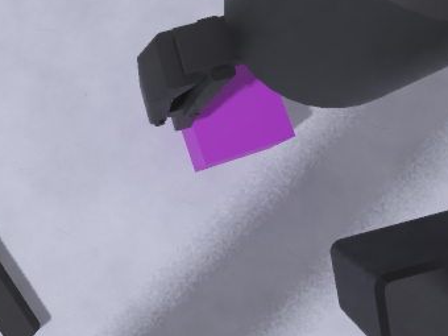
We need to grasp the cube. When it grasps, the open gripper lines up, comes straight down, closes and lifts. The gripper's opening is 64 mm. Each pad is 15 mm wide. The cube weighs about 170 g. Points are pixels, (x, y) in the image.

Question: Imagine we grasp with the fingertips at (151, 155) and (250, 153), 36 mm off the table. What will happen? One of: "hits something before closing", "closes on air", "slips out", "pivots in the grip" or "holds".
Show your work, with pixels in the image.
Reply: Way in: a finger hits the cube at (259, 136).
Answer: hits something before closing
